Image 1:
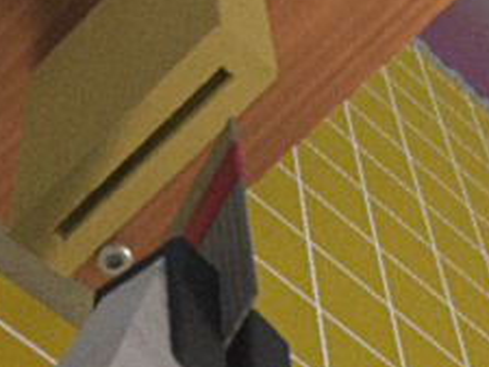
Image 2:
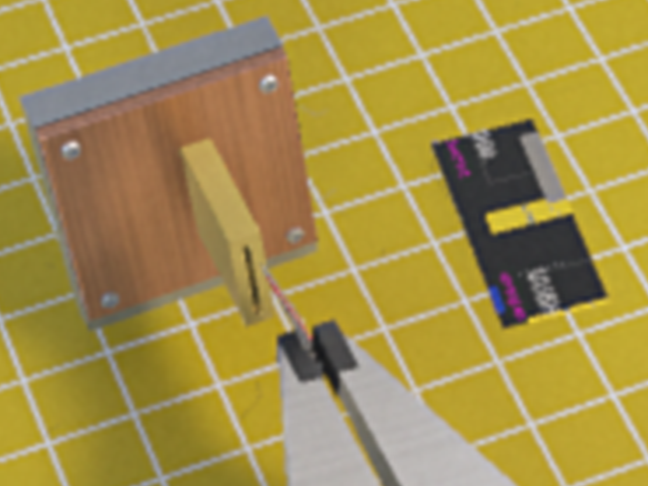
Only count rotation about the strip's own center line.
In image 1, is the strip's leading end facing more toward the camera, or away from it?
away
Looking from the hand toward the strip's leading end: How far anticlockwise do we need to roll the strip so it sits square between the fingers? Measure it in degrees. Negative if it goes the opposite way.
-25
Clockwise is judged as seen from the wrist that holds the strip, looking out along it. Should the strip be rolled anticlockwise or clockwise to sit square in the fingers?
clockwise
